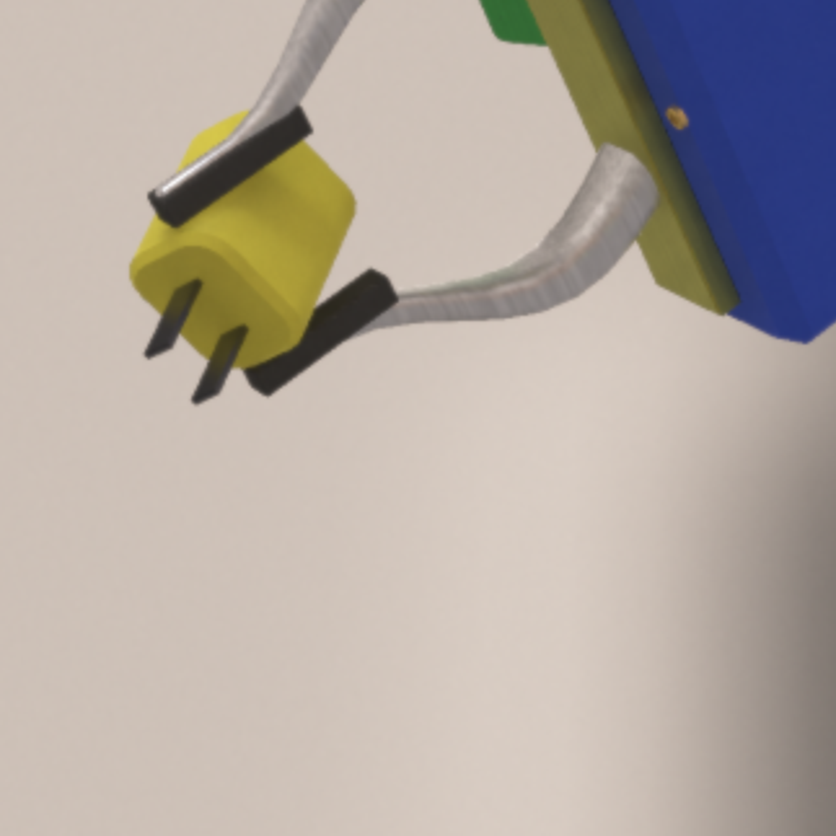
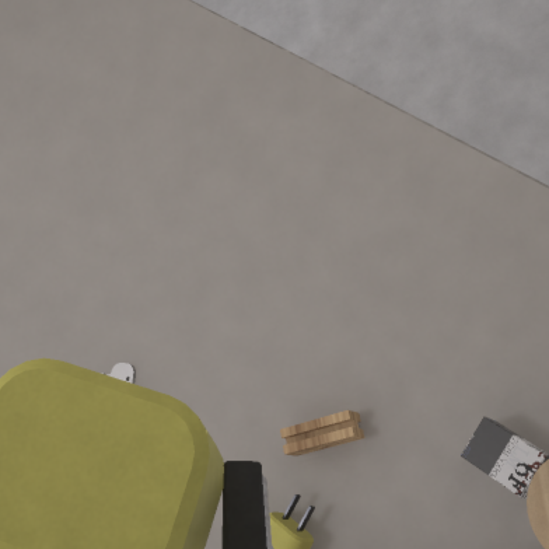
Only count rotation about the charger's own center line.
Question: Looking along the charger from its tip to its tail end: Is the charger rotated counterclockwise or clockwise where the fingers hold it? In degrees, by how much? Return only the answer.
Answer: 17° counterclockwise

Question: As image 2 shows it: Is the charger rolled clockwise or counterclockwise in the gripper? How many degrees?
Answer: 17° clockwise

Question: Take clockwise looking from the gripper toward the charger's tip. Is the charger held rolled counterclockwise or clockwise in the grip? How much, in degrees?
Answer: 17° clockwise

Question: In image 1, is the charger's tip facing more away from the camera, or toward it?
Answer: Toward
